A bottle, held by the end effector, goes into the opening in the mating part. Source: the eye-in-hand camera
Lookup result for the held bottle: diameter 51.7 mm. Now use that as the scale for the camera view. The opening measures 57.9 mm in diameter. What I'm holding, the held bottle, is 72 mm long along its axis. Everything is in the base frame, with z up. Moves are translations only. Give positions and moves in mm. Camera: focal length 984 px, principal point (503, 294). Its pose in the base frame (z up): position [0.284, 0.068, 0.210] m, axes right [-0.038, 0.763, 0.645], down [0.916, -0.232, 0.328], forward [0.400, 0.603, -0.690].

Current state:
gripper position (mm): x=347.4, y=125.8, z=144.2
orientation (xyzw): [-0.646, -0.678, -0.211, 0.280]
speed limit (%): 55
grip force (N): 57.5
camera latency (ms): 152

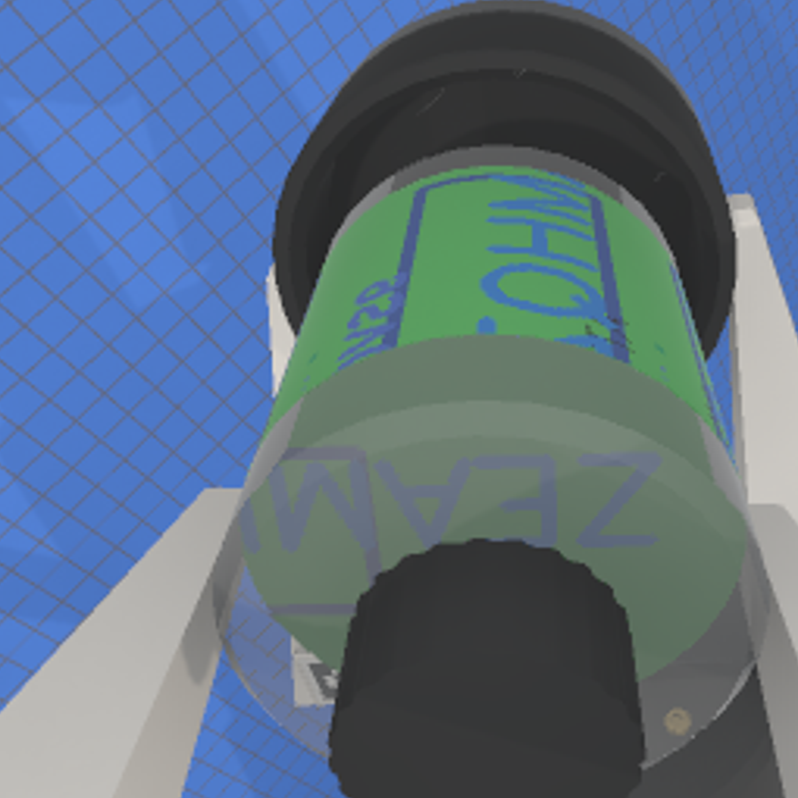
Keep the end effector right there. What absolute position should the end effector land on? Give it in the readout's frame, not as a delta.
x=347.4, y=125.8, z=144.2

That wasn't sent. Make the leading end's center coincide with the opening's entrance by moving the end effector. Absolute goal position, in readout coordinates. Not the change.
x=343.2, y=126.4, z=143.6
